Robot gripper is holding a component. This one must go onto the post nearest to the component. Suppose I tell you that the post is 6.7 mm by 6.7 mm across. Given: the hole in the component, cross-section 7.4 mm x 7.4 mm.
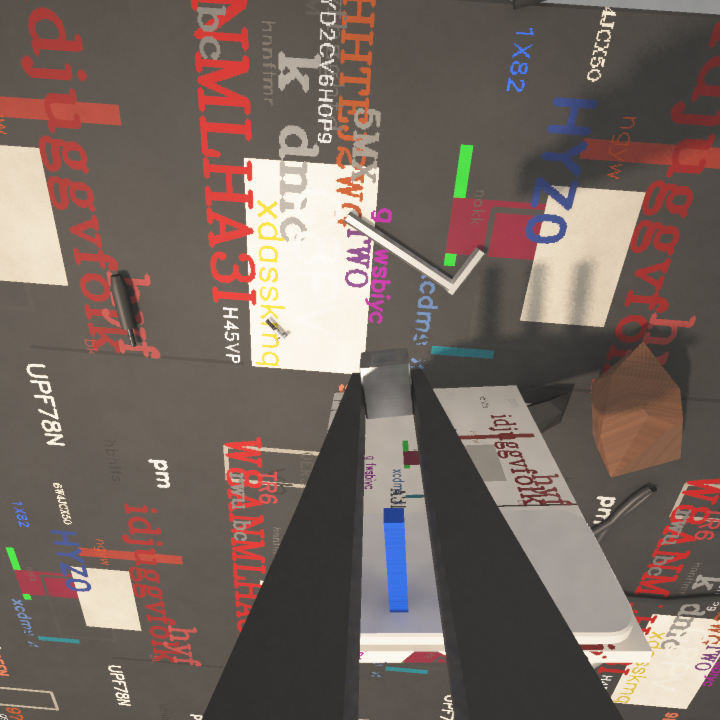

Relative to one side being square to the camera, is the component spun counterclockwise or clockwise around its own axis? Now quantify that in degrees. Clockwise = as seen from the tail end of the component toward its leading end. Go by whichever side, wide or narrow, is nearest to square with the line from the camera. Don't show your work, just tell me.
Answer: clockwise, 2°
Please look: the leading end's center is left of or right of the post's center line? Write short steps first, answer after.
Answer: Leading end at (389, 407), post at (393, 515)
Gap along the axis ≈ 39.9 mm
Pushed straight on, it lands at (395, 509)
Its miss has a component of 1.9 px right
Scale that way ≈ 3.01 px/mm
Offset = 1.9 / 3.01 = 0.6 mm
Answer: right
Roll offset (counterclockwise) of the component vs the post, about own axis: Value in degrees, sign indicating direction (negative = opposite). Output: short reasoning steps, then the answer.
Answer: Across its leading end, its midline runs from (366, 409) to (413, 404)
Matched to the post, that would run from (366, 409) to (413, 405)
So it's rolled about 1° counterclockwise
Answer: 1
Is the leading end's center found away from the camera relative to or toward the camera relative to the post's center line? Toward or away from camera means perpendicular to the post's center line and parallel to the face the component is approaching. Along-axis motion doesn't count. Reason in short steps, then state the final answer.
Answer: Leading end at (389, 407), post at (393, 515)
Gap along the axis ≈ 39.9 mm
Pushed straight on, it lands at (395, 509)
Its miss has a component of 6.2 px away from the camera
Scale that way ≈ 2.18 px/mm
Offset = 6.2 / 2.18 = 2.8 mm
Answer: away
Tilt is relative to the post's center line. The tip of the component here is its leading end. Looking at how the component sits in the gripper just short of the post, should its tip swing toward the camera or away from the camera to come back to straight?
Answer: Its tip should swing 6° away from the camera.
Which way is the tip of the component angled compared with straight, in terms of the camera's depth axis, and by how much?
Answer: Toward the camera, 6°
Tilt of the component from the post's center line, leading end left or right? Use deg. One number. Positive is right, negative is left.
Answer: 3
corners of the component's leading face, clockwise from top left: (367, 399), (411, 395), (414, 415), (366, 420)
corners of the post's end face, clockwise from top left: (383, 508), (403, 507), (404, 522), (383, 523)
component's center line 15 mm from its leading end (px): (384, 360)
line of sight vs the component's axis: 64°
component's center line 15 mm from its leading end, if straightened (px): (387, 362)
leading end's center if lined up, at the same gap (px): (388, 412)
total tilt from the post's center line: 7°
